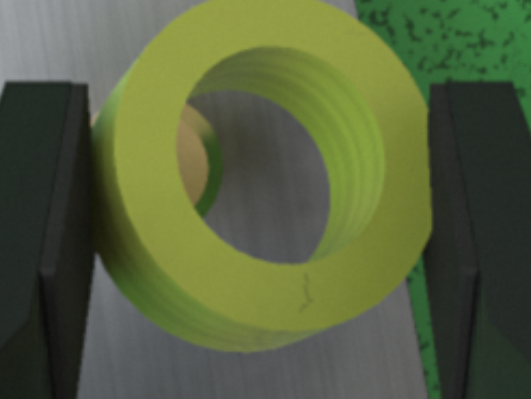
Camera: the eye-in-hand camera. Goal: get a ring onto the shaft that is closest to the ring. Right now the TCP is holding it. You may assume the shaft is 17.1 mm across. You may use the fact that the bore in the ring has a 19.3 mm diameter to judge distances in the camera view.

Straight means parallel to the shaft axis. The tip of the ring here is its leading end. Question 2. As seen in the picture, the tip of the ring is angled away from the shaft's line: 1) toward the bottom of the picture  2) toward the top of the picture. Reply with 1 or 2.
1
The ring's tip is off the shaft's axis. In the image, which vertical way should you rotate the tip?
Up
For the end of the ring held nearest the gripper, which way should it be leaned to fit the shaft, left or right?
left
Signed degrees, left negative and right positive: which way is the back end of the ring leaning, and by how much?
+12°
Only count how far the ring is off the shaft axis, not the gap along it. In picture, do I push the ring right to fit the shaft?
No
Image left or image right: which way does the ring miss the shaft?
Image right
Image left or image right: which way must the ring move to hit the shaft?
Image left
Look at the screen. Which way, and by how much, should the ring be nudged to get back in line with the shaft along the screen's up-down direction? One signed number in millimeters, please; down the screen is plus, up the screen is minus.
+1 mm
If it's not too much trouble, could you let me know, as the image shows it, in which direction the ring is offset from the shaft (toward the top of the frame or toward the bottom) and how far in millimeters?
Toward the top of the frame, 1 mm
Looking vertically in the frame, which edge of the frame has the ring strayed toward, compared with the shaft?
The top edge
